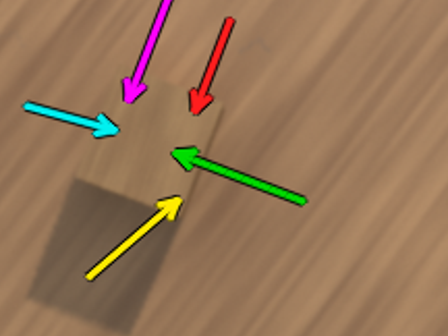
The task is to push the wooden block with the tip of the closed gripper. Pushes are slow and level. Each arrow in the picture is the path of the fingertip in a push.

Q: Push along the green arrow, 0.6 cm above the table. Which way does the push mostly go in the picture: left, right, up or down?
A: left

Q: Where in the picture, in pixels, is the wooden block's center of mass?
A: [151, 143]

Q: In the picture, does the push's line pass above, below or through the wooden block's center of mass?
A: Through it

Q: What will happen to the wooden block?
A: It slides along with almost no turn.
